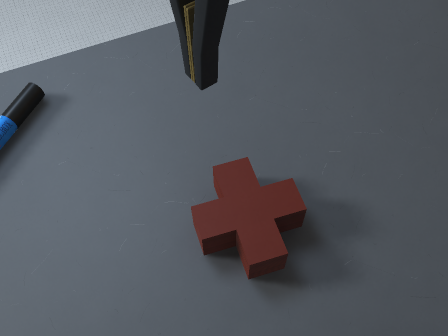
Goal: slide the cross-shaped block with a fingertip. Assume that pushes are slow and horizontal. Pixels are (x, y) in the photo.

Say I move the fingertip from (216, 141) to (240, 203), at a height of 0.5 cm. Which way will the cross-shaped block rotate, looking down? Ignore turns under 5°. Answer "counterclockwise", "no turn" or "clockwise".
no turn
